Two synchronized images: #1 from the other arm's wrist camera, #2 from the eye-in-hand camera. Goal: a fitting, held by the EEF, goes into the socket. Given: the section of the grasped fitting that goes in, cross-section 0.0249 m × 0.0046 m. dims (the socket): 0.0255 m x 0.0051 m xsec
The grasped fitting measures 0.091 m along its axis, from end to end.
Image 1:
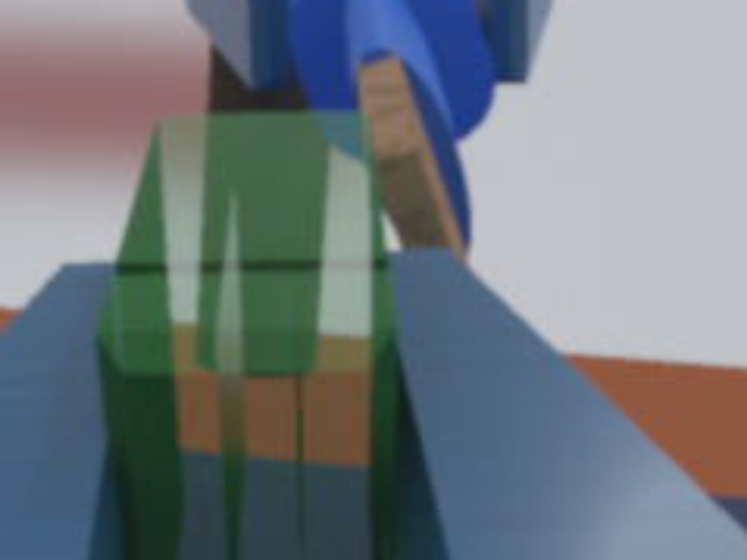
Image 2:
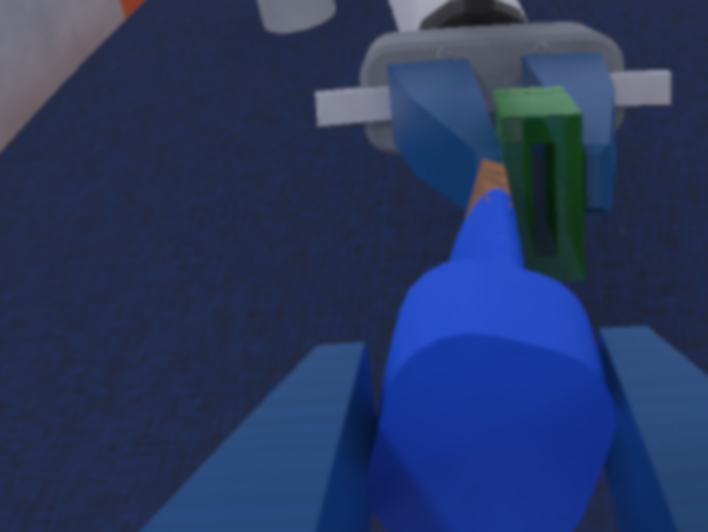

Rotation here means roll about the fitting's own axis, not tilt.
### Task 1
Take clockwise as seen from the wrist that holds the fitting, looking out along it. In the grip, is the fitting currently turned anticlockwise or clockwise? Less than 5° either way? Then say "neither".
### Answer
Clockwise
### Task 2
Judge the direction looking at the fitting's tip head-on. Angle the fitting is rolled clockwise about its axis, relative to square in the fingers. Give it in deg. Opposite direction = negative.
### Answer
-19
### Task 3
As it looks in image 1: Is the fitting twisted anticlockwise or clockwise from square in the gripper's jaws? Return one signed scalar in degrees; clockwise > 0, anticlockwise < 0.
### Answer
-19
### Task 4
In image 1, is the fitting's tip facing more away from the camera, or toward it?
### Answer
Toward
